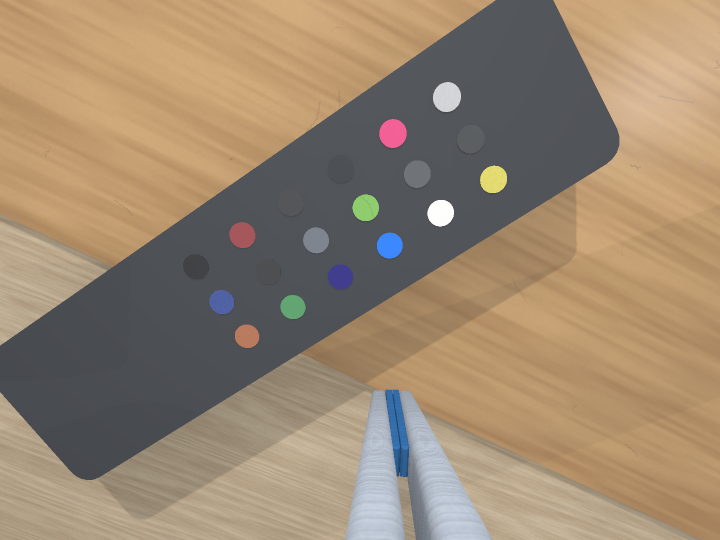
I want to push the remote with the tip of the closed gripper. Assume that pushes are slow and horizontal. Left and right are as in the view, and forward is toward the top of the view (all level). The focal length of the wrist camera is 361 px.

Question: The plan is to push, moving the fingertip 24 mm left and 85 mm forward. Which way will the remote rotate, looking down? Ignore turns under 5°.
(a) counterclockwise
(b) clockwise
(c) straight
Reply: a

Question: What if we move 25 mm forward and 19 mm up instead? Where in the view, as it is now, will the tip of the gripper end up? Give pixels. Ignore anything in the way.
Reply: [398, 348]

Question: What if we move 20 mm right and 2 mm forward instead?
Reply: [455, 394]
